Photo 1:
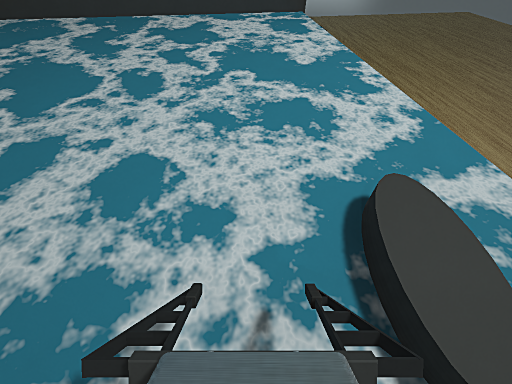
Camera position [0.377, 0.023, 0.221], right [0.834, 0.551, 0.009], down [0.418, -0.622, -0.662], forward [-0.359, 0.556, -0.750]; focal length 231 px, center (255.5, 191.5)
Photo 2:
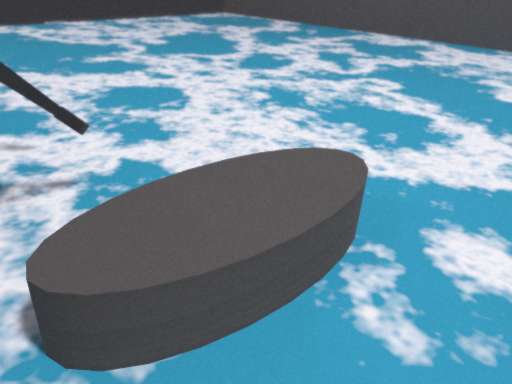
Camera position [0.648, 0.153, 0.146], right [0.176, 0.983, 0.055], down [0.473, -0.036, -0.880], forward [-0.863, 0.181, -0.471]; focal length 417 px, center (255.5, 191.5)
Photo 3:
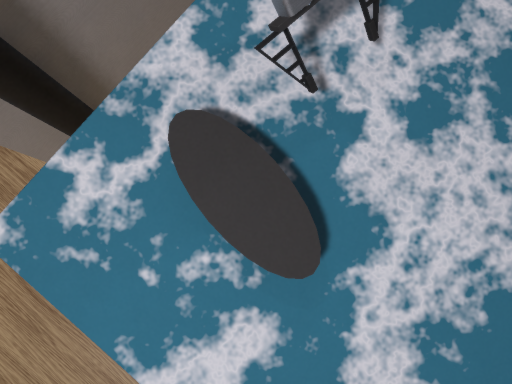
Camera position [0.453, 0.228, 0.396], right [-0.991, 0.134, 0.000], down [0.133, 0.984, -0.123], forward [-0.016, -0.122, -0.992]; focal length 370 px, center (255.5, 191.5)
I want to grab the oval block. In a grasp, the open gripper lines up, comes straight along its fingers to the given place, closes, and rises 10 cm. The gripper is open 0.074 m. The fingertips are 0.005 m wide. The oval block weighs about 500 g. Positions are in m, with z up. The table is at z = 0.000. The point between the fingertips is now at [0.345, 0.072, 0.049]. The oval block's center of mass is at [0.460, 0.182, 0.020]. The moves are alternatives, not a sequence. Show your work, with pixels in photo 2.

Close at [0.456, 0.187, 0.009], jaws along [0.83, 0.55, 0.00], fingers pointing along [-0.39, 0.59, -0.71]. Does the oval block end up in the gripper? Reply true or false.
Open fingertips: [203, 216] and [291, 275]
Their height above the table: 0.009 m
Way in: a finger hits the oval block at [147, 187].
Answer: false

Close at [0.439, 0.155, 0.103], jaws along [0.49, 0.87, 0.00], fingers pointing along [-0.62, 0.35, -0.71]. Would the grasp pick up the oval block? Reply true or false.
Open fingertips: [113, 56] and [251, 75]
Their height above the table: 0.103 m
Way in: clear.
Between the pads: nothing. They close 0.086 m to the side of it.
Answer: false
